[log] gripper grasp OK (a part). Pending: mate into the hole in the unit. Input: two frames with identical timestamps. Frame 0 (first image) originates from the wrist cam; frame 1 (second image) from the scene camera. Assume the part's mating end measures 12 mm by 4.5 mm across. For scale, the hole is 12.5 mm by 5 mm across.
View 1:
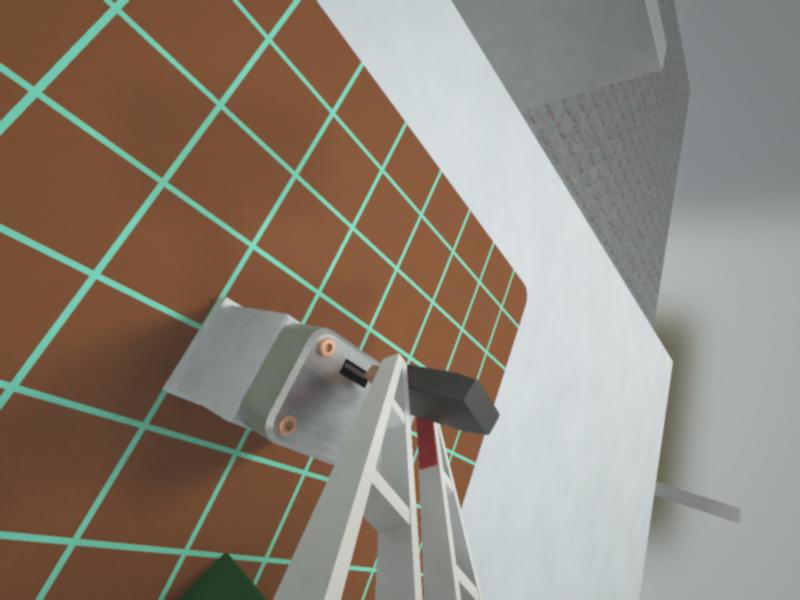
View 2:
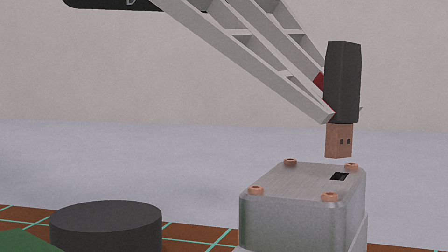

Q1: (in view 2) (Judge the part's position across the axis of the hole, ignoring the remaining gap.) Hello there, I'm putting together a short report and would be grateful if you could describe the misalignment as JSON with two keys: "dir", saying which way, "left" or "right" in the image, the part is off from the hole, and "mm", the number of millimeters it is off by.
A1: {"dir": "left", "mm": 1}
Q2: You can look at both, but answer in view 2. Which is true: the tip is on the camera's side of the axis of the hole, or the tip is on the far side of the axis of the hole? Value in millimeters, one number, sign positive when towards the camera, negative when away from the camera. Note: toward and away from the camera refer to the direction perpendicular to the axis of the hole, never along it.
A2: +3
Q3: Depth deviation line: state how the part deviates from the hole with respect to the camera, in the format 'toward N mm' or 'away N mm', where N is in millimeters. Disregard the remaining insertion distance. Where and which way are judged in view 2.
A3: toward 3 mm
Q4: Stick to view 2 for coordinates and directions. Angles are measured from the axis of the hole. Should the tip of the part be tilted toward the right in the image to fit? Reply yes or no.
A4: yes
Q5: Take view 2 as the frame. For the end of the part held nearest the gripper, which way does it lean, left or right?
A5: right
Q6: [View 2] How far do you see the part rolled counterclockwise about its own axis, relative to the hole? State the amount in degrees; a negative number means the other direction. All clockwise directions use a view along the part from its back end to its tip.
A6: -18
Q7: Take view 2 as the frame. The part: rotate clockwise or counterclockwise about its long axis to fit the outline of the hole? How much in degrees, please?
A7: 18° counterclockwise
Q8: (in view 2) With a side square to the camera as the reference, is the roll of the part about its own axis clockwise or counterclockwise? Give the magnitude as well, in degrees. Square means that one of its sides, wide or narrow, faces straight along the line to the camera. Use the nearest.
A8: 27° clockwise
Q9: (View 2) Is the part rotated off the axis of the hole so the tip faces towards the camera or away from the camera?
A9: Towards
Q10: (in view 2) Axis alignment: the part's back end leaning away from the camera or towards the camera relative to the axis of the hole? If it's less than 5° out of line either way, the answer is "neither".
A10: Away
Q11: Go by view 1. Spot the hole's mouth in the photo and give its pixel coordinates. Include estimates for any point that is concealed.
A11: x=355, y=373
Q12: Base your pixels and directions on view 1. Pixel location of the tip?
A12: x=378, y=383
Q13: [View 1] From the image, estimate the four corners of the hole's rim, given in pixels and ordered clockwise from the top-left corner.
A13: x=346, y=358, x=371, y=374, x=364, y=388, x=338, y=373
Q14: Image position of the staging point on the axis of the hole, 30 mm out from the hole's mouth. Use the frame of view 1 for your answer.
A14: x=429, y=394
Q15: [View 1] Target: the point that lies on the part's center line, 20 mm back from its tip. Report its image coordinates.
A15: x=424, y=393
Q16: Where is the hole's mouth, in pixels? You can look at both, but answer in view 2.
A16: x=339, y=176
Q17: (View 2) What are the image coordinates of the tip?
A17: x=338, y=157
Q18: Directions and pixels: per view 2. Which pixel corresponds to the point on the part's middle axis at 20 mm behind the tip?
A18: x=341, y=99
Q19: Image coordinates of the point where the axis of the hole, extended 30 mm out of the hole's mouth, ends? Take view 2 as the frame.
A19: x=342, y=91
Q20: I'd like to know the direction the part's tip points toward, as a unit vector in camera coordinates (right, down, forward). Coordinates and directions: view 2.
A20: [-0.05, 1.00, 0.04]
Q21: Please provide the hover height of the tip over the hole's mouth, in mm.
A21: 7
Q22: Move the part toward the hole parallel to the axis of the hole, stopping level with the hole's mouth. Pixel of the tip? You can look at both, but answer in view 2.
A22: x=337, y=178
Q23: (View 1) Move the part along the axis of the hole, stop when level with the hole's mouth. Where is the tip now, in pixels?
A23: x=362, y=378
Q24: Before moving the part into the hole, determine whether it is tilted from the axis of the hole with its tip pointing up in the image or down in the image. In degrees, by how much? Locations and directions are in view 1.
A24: 2° down
